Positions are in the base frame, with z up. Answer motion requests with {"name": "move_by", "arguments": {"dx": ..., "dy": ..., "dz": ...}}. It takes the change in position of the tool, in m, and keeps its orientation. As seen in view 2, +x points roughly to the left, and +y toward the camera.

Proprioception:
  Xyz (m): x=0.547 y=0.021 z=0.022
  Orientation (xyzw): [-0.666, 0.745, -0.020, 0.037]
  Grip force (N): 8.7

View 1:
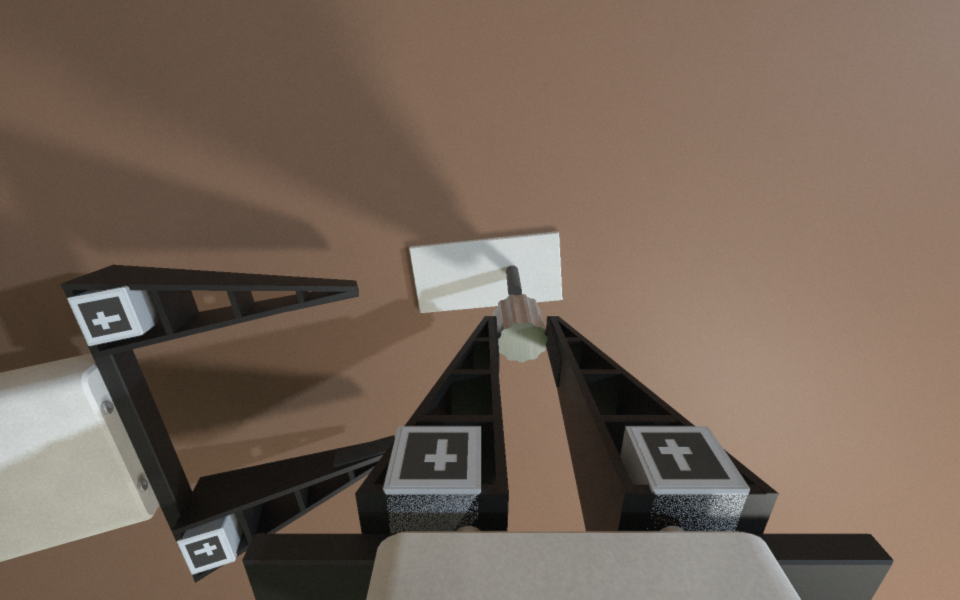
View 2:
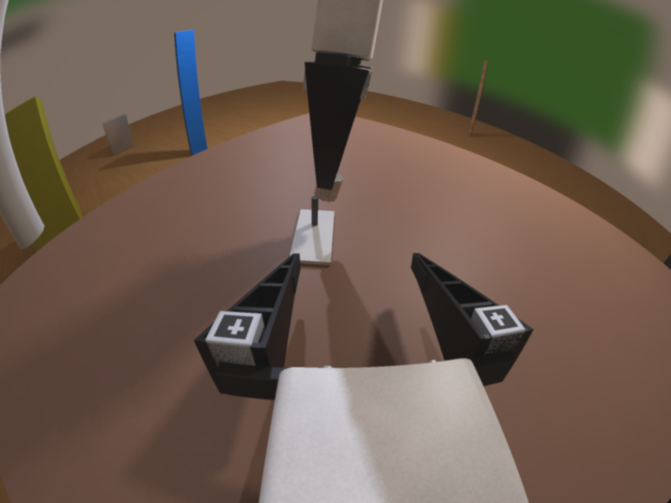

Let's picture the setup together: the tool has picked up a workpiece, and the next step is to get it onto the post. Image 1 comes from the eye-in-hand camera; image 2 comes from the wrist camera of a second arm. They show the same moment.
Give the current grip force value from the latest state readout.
8.7 N
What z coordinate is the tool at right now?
0.022
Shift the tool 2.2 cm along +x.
{"name": "move_by", "arguments": {"dx": 0.022, "dy": 0.000, "dz": 0.000}}
